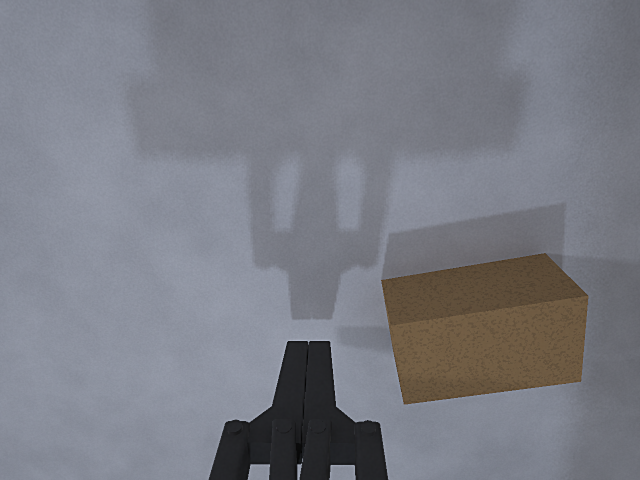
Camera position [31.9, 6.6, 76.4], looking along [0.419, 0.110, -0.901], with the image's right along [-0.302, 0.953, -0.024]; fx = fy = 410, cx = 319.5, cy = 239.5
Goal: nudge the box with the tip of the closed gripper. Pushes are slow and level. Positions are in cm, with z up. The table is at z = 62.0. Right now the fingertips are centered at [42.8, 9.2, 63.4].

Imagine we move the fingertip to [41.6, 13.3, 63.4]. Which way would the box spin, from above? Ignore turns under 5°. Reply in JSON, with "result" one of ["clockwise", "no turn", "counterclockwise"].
{"result": "counterclockwise"}
